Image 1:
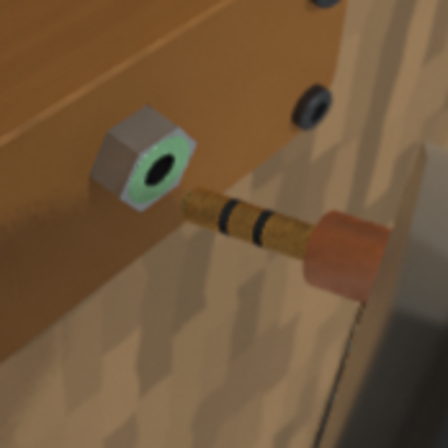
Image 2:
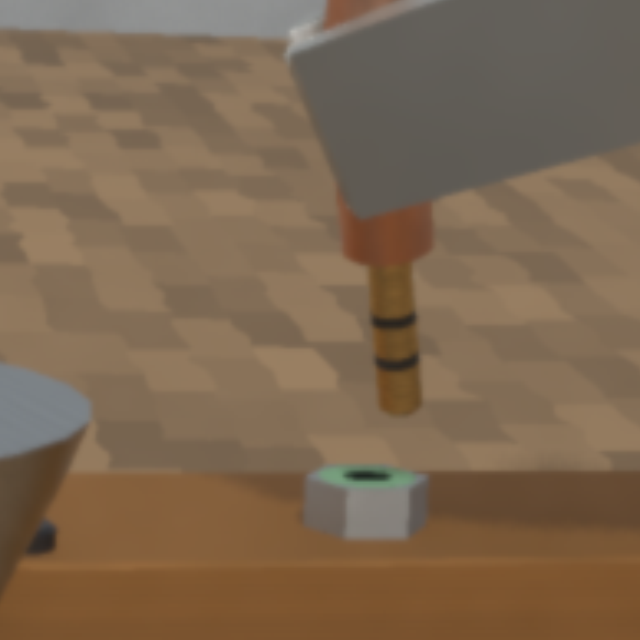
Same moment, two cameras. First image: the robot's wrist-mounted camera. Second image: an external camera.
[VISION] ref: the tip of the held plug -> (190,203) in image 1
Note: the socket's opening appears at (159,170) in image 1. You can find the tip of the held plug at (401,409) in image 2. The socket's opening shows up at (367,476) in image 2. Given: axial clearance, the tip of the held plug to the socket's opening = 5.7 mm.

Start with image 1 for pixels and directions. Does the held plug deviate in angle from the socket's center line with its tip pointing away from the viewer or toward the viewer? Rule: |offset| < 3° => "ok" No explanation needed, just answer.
Away

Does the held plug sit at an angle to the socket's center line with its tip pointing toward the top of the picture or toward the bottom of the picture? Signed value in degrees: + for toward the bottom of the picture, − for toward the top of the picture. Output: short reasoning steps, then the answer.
Tip at (190,203)
10 mm back along its center line: (284,235)
If it were straight, that would be at (273,264)
The difference has a component of 30.6 px toward the top of the picture
At about 11.12 px/mm, that's 30.6 / 11.12 = 2.8 mm
Its back end leans asin(2.8 / 10) = 16° that way, so its tip points toward the bottom of the picture
Answer: 16

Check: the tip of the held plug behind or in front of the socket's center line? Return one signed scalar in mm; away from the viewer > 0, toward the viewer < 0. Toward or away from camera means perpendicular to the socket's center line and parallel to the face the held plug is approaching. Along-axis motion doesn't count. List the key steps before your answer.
Image 1: tip at (190,203), socket at (159,170)
Image 2: tip at (401,409), socket at (367,476)
Let g be the gap along the axis, d the offset away from image 1's camera, and s the offset downward in image 1
s ≈ 0.8 mm
In image 1 it looks 3.9 mm out along the axis: 0.89 g + 0.45 d = 3.9
In image 2 it looks 2.3 mm across the axis (right is positive): -0.68 d + 0.73 s = 2.3
Solving: g = 5.7 mm, d = -2.5 mm
Answer: -2.5
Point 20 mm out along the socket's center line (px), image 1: (321,289)
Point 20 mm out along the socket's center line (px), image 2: (380,223)
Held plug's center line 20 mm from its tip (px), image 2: (382,174)
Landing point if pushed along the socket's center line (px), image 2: (397,481)
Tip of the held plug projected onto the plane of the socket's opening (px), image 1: (143,168)

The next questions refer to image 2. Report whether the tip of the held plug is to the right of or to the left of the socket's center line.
Right

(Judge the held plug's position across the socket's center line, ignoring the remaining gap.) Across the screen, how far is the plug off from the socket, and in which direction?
2.4 mm to the right
